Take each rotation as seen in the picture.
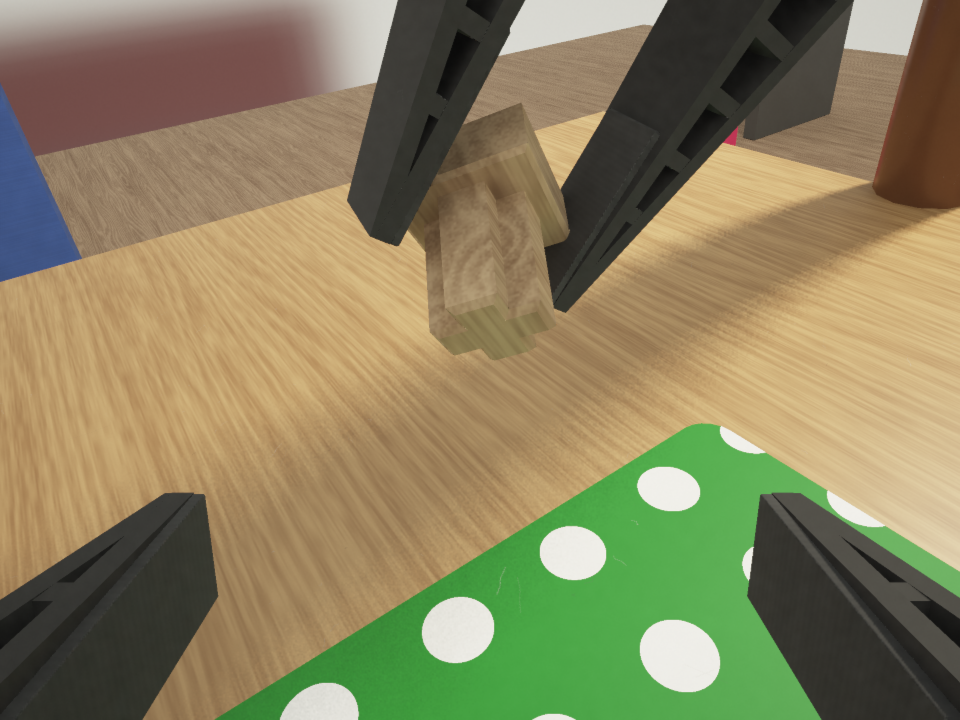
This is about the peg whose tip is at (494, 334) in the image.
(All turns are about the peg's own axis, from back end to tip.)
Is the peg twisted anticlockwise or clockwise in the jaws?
Clockwise
